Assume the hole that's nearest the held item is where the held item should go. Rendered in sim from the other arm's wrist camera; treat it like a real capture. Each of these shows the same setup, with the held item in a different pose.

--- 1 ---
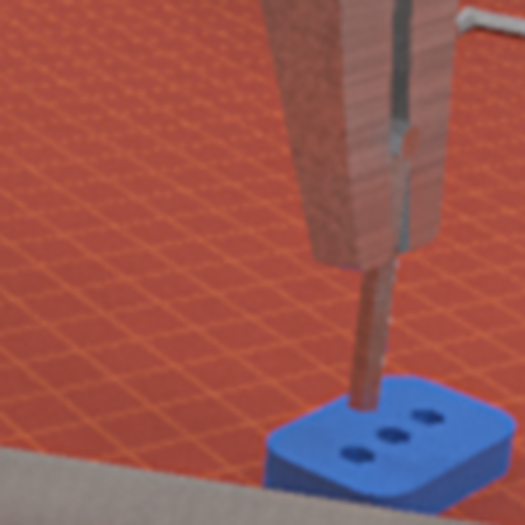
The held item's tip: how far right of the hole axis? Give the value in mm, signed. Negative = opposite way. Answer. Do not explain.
0.0
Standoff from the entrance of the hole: 7.8 mm

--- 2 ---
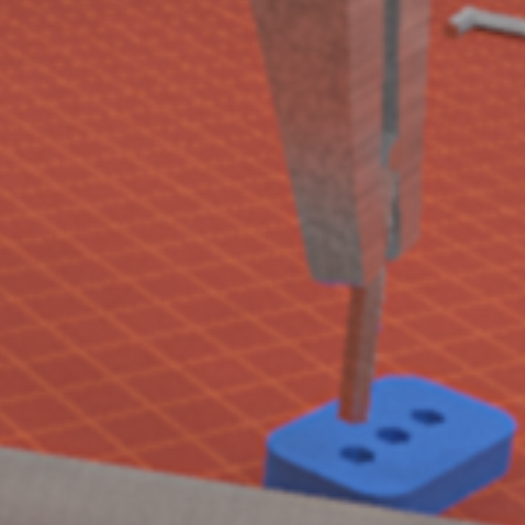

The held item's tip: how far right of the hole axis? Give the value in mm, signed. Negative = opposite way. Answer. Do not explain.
-1.3
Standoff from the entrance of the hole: 6.8 mm
